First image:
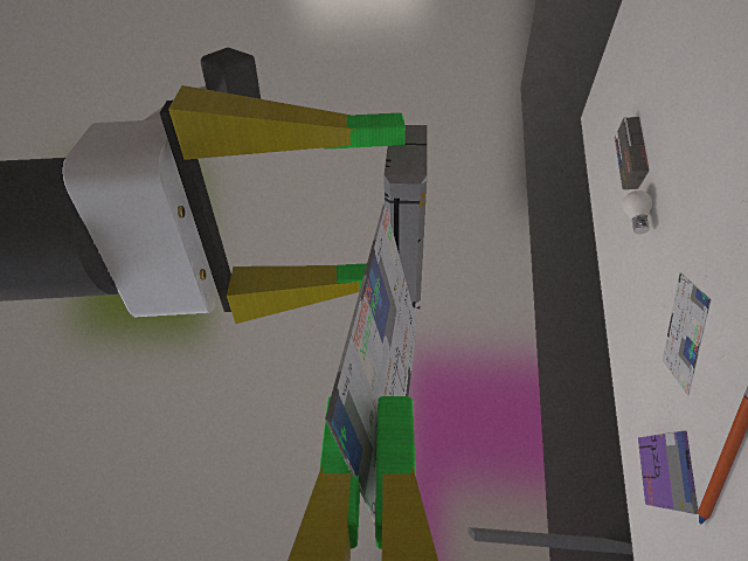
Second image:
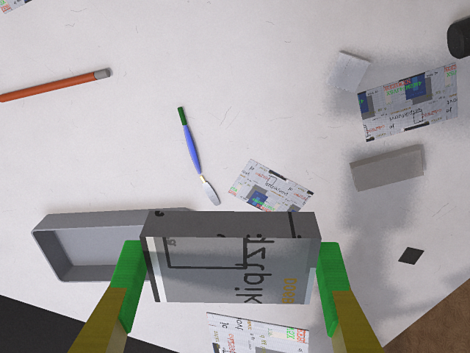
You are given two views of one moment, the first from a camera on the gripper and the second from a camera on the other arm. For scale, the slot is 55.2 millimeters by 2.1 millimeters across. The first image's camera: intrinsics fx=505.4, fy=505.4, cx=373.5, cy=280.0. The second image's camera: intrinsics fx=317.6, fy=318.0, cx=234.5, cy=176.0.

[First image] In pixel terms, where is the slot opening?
[396, 254]

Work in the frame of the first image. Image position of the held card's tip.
[401, 269]

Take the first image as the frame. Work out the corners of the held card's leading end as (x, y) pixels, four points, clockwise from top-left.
[383, 208], [386, 207], [416, 321], [414, 321]

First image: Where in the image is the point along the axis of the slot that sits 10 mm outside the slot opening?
[395, 270]

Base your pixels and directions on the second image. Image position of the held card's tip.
[255, 321]

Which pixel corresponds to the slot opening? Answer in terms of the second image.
[229, 297]

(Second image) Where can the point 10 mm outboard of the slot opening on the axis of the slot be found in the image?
[230, 310]

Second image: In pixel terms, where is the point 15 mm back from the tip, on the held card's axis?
[257, 339]

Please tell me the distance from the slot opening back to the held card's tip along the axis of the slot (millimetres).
23

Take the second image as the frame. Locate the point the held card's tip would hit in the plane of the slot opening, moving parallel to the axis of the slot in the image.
[256, 292]

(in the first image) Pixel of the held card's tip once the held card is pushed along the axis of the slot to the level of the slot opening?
[403, 230]

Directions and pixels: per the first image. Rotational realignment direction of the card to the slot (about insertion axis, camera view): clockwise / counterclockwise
clockwise

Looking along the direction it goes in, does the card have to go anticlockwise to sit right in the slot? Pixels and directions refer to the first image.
No

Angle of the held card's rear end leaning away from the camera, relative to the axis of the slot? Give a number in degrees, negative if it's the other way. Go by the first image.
-4

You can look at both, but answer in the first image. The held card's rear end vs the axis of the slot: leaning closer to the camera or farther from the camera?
closer

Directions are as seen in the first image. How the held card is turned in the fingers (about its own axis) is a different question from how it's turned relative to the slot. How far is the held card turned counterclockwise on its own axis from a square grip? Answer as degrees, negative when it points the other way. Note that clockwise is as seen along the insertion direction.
13

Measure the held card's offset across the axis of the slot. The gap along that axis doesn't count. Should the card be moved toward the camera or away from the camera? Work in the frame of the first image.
away from the camera

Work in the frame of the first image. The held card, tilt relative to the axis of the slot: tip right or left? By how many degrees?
4° right

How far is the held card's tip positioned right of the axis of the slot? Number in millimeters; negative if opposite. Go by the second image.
13
